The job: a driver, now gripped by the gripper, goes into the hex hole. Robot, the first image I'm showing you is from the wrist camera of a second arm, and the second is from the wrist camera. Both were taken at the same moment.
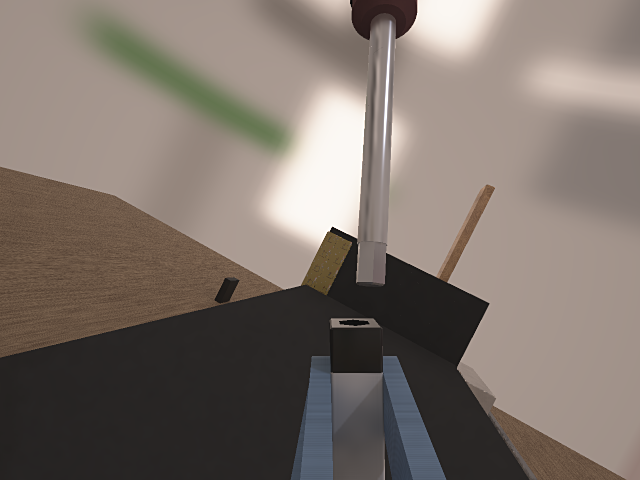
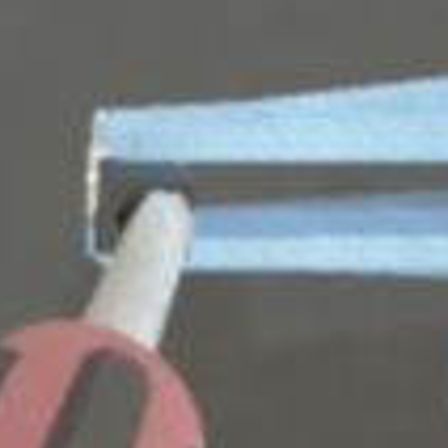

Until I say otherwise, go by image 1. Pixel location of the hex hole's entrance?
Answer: x=354, y=322
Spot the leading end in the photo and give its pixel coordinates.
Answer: x=370, y=285
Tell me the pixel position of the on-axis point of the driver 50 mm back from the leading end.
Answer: x=379, y=101
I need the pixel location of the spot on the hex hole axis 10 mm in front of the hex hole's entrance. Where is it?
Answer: x=353, y=281
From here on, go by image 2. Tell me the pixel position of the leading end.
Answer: x=165, y=216
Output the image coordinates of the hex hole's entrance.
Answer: x=144, y=219
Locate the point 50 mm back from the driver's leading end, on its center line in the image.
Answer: x=120, y=330
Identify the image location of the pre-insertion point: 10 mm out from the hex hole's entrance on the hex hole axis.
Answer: x=148, y=244
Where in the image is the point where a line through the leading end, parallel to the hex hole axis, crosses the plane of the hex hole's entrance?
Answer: x=160, y=195
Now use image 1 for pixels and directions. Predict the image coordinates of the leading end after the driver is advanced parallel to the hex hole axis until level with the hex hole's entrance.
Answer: x=370, y=324
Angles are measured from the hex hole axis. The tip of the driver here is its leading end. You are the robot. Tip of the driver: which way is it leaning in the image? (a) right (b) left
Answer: b
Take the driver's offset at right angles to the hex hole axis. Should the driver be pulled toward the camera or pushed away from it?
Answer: pushed
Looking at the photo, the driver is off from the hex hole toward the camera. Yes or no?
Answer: Yes
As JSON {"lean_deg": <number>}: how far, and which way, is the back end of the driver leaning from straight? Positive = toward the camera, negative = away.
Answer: {"lean_deg": -10}
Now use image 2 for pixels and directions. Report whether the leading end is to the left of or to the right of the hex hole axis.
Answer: Right
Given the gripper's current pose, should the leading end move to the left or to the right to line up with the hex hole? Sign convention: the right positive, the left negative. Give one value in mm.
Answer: -2.8
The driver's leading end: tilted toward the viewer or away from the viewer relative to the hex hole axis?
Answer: Away
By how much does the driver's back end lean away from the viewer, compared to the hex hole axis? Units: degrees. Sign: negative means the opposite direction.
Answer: -7
